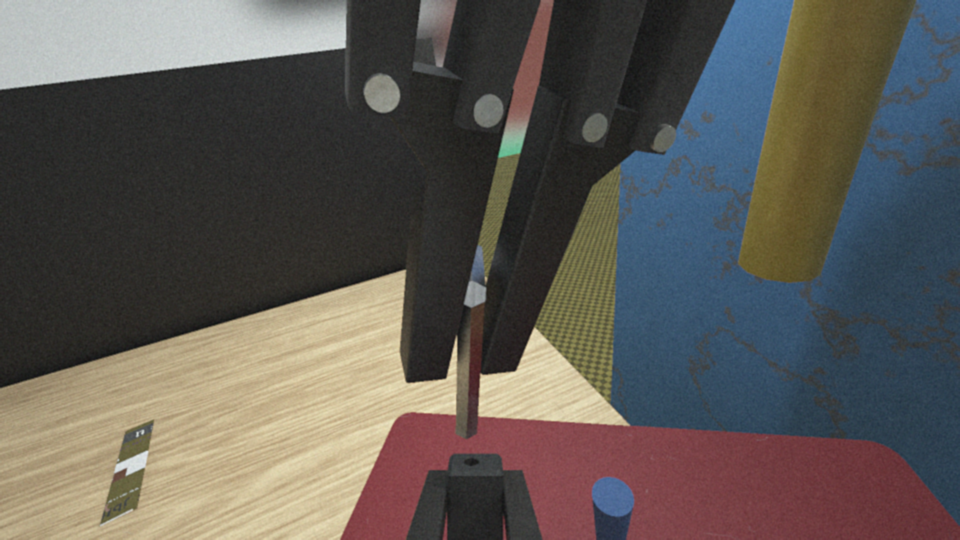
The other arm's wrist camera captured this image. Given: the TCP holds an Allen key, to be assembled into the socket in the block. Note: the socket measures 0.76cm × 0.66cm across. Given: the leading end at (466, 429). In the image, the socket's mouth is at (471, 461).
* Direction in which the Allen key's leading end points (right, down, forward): [-0.04, 0.87, 0.48]
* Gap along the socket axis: 40.4 mm
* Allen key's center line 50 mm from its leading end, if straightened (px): (466, 249)

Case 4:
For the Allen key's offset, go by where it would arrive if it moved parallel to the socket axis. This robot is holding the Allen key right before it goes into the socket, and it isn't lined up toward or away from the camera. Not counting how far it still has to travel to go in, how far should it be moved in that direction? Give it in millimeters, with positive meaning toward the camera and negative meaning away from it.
-63.6 mm

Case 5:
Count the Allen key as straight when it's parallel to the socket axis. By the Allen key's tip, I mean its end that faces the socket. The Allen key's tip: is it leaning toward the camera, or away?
away

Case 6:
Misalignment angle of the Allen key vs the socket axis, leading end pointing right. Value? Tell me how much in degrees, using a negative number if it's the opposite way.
-2
